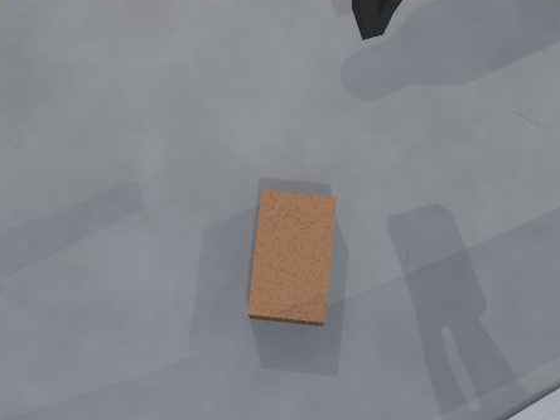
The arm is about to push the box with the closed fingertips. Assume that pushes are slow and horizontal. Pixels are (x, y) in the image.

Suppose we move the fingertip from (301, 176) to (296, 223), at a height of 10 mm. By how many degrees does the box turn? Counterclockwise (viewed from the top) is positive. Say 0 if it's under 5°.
0
